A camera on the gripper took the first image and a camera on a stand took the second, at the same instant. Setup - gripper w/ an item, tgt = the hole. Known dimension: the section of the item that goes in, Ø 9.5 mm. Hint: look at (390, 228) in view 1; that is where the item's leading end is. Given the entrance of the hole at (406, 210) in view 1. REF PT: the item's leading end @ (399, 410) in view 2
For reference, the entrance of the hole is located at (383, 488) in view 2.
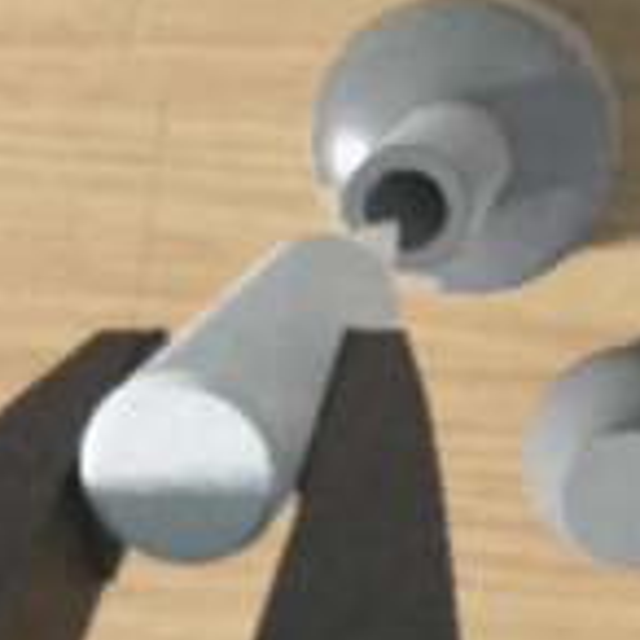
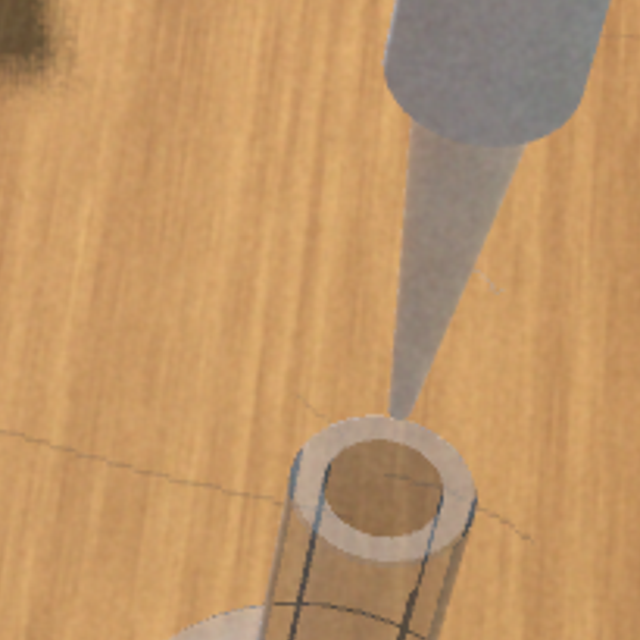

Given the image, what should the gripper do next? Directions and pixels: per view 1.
It's lined up and straight, so guide it straight in.

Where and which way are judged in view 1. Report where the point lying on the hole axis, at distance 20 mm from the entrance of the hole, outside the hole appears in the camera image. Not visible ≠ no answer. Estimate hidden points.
(375, 244)

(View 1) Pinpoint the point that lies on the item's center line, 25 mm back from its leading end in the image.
(350, 276)

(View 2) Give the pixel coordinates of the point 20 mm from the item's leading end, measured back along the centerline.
(440, 244)

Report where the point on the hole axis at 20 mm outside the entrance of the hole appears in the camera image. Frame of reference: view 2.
(421, 332)

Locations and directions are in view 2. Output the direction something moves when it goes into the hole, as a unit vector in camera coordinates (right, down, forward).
[-0.02, 0.52, 0.86]

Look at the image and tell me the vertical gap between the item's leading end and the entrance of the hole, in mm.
10.2

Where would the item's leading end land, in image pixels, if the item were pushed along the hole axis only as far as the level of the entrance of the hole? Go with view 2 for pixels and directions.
(380, 487)

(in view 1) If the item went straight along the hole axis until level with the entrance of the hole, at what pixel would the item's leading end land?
(405, 212)

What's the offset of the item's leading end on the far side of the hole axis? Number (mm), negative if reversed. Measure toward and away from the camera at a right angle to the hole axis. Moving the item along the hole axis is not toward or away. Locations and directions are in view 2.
0.0

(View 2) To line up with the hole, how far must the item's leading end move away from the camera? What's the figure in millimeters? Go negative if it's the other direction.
0.0
